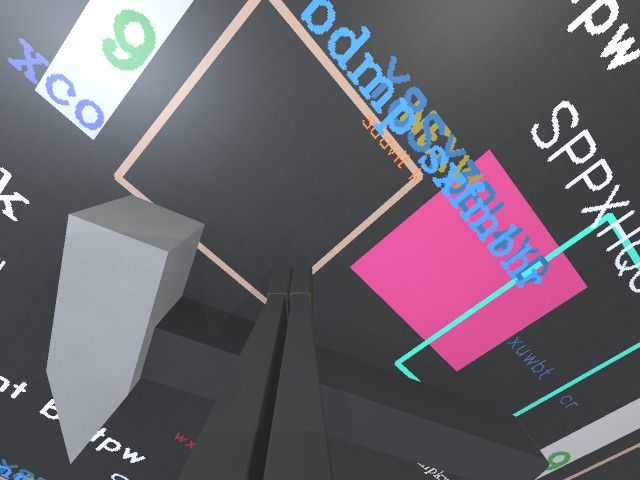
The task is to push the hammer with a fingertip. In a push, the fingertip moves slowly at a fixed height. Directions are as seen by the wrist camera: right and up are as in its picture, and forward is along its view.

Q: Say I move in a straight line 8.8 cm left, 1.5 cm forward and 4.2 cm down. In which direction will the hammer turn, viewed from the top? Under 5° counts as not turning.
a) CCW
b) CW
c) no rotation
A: b
